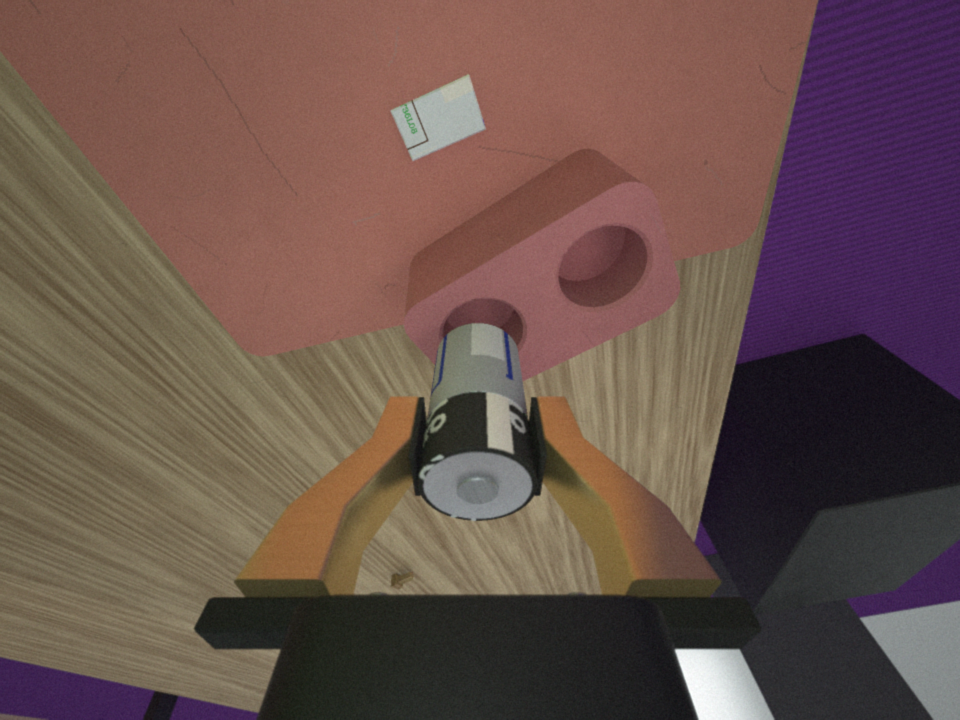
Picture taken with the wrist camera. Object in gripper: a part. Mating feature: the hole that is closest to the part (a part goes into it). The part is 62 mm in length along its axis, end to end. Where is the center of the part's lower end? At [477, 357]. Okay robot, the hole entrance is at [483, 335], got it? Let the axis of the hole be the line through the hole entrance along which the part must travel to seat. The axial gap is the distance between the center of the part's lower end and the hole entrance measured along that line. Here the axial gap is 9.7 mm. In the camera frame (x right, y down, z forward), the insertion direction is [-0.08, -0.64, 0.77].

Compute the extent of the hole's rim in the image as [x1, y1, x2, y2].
[442, 300, 523, 366]
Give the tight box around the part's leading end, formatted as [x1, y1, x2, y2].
[436, 322, 518, 388]
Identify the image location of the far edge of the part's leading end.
[482, 388]
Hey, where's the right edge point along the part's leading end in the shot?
[518, 353]
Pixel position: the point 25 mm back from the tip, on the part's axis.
[477, 399]
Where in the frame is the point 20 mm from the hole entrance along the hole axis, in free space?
[488, 367]
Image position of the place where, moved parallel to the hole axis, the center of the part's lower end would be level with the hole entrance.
[475, 343]
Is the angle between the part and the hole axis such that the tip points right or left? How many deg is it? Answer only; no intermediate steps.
4 degrees right
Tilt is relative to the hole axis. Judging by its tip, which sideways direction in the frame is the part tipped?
Right
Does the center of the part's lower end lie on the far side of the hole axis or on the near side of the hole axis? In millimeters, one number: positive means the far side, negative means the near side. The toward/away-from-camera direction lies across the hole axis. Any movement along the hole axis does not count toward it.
3.3
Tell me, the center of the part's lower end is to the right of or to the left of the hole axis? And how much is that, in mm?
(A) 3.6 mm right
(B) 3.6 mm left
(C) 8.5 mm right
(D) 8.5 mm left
B
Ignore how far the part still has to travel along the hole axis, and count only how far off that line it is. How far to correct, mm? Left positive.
-3.6 mm
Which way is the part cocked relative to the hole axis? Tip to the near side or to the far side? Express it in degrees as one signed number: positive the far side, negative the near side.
5
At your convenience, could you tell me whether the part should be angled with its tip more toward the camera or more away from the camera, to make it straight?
Toward
